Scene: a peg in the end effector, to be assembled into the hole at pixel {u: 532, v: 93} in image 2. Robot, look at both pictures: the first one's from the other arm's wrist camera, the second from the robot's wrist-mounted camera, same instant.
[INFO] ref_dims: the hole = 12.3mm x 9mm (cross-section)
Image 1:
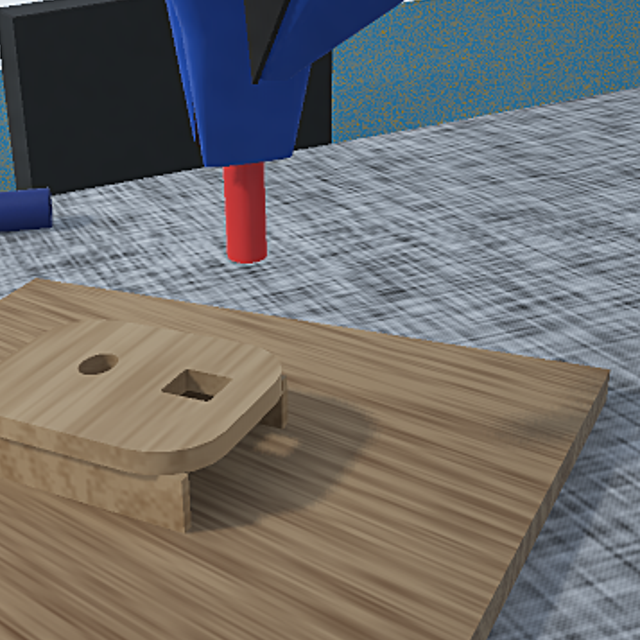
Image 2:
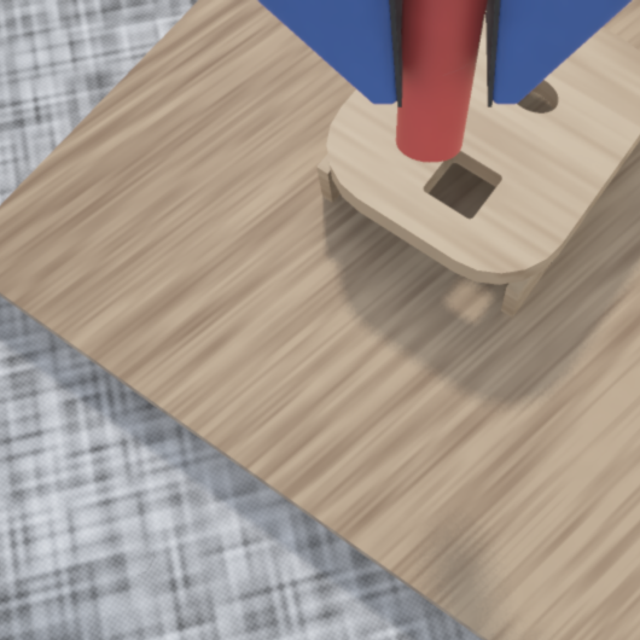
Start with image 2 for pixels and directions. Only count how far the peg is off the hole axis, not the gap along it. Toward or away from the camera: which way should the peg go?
Away from the camera

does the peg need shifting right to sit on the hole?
yes

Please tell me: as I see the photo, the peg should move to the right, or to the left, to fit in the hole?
To the right

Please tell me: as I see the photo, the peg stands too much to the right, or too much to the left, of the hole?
Too much to the left

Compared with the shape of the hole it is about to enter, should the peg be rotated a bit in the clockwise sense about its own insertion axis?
Yes

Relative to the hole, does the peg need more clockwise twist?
Yes.

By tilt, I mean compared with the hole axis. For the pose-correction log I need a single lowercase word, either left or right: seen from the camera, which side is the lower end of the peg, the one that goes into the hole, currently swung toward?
left
